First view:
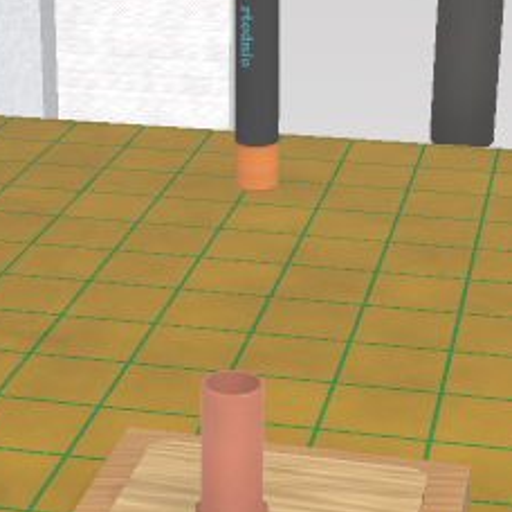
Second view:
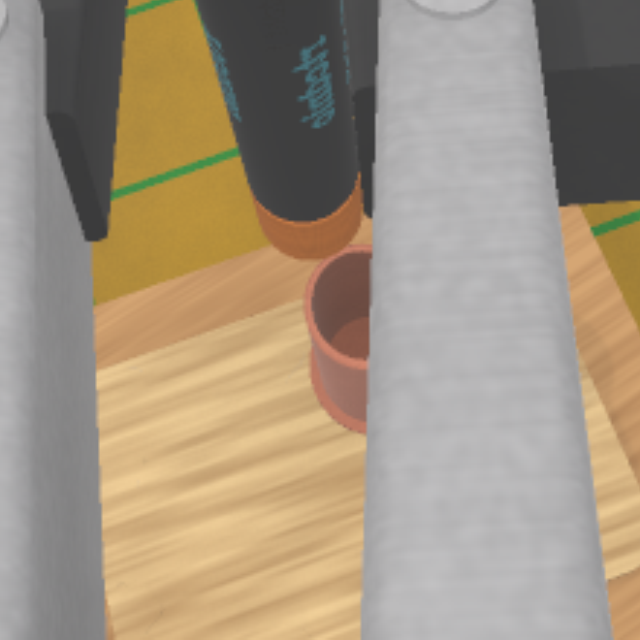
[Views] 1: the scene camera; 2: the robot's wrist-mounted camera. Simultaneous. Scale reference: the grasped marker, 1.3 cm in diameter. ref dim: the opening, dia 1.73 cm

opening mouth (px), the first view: (232, 382)
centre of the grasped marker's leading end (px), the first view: (256, 185)
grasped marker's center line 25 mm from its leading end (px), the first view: (256, 104)
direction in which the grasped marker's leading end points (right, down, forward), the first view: [0.01, 0.91, 0.41]
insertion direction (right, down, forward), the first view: [0.00, 0.92, 0.38]
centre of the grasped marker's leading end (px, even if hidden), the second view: (310, 210)
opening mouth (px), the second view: (363, 304)
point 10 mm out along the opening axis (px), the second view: (361, 287)
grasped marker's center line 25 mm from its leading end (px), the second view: (294, 128)
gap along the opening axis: 63.8 mm
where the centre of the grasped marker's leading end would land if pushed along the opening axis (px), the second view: (336, 336)
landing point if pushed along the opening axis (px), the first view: (254, 380)
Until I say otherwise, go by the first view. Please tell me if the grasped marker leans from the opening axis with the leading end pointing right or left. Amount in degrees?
1° right
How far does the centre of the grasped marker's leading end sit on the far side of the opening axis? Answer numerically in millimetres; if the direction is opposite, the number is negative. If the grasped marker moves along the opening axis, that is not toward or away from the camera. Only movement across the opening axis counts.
2.0
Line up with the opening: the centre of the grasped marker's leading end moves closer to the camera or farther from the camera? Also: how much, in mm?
2.0 mm closer
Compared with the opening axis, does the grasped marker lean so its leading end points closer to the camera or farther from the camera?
farther
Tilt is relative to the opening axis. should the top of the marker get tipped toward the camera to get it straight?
no
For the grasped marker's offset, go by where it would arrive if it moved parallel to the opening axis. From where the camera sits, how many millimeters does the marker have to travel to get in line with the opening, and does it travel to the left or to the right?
6.6 mm, to the left
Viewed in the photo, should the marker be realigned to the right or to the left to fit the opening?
Left
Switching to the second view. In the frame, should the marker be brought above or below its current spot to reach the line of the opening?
Above
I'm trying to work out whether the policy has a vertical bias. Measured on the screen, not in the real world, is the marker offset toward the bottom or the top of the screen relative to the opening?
Bottom
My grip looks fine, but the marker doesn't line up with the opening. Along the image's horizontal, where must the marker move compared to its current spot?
To the right of it.
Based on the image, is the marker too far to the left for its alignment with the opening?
Yes
